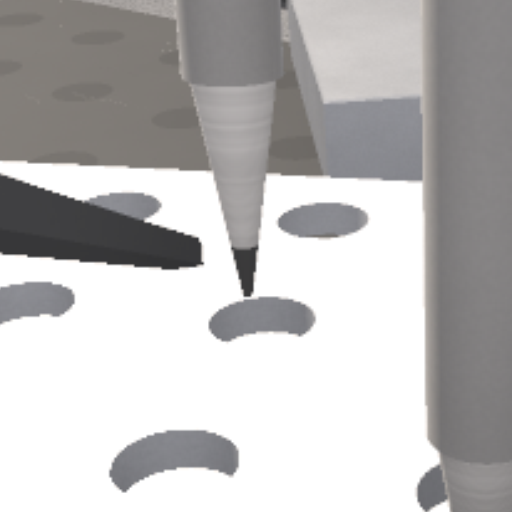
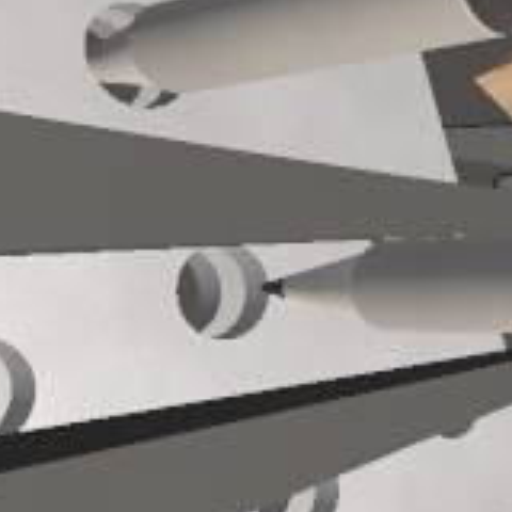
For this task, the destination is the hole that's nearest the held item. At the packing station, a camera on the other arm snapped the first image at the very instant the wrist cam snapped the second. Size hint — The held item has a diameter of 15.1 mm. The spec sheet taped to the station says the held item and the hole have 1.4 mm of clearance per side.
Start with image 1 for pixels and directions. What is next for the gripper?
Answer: Swing the held item's rear end 4° toward the camera, pivoting on its leading end. Shift the held item 1.9 mm right and 2.7 mm away from the camera. Then guide it straight in.
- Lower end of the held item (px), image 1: (248, 295)
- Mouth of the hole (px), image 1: (262, 320)
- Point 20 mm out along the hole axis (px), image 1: (251, 208)
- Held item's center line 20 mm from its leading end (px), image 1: (239, 174)
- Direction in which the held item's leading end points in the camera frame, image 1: [0.00, 0.87, 0.49]
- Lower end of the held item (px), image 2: (264, 287)
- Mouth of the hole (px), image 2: (224, 290)
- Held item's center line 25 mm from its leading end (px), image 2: (352, 286)
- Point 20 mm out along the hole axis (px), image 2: (299, 287)
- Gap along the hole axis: 6.3 mm
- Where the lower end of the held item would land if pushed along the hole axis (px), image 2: (241, 288)
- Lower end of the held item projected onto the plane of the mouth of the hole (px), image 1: (251, 329)
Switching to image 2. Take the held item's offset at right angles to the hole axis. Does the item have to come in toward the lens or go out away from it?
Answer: in
